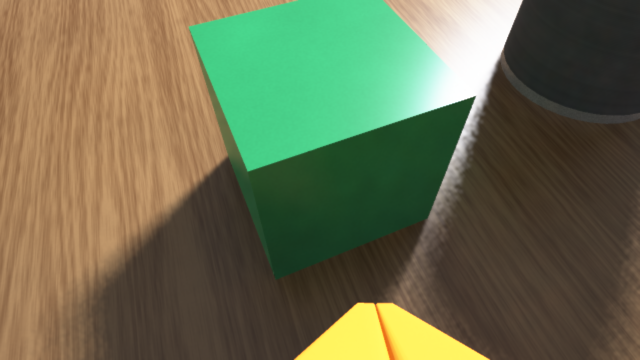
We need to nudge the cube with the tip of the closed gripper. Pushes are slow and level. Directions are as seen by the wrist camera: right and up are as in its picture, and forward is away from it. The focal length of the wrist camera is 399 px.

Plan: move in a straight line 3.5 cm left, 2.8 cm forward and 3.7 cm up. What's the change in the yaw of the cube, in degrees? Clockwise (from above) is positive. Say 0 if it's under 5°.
25

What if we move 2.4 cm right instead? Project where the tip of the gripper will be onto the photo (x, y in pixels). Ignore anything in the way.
(485, 334)
